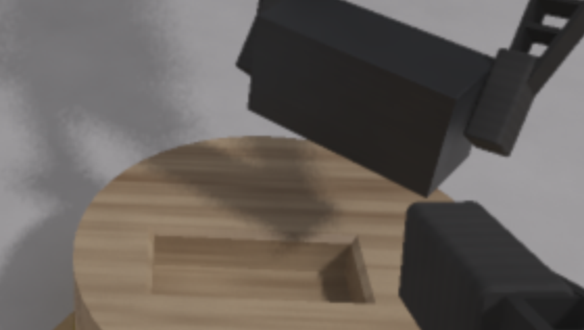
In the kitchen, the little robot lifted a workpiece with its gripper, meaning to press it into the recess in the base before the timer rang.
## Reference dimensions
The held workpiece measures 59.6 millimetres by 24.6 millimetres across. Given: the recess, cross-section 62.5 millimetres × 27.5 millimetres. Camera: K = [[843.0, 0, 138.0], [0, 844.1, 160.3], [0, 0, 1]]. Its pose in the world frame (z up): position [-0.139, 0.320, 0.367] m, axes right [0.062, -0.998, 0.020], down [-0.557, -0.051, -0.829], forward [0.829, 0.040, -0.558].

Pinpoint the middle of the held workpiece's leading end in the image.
(353, 133)
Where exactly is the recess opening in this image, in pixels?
(255, 263)
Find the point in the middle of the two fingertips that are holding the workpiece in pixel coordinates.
(360, 108)
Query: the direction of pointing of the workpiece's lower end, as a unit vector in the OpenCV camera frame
[-0.01, 0.78, 0.62]
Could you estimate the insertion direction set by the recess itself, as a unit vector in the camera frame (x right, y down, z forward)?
[-0.02, 0.83, 0.56]
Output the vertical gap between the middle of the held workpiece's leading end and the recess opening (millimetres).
37.8 mm
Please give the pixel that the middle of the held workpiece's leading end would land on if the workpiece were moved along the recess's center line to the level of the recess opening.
(334, 234)
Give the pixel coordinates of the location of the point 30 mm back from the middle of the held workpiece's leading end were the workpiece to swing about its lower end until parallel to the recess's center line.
(371, 40)
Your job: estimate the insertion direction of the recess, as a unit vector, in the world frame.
[0.00, 0.00, -1.00]
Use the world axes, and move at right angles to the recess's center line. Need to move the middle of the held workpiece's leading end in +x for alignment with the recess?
No
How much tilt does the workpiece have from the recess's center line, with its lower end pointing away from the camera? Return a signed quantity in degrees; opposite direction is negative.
5
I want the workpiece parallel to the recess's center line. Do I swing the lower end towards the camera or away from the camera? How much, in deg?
Towards, 5°
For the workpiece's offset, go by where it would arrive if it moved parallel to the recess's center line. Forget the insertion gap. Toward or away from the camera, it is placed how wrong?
Too far away from the camera
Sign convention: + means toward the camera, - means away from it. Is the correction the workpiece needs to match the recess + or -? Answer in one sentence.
The correction is +.
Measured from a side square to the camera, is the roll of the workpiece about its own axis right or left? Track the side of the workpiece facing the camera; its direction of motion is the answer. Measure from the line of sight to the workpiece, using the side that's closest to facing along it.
Left
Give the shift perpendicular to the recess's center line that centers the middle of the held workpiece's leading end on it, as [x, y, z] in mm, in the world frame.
[-16.1, 25.7, 0.0]
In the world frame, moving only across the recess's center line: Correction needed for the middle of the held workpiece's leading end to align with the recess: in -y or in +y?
+y
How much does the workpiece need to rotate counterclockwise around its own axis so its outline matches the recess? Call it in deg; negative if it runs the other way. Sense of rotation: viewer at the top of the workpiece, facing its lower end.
40
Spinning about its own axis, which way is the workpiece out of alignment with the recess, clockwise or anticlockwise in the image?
It's out clockwise.
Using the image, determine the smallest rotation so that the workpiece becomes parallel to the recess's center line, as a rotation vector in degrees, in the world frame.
[0, 5, 0]
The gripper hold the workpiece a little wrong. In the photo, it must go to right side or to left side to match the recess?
Left side
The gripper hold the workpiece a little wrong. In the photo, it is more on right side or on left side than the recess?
Right side
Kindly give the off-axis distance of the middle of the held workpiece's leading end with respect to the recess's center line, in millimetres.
30.3 mm
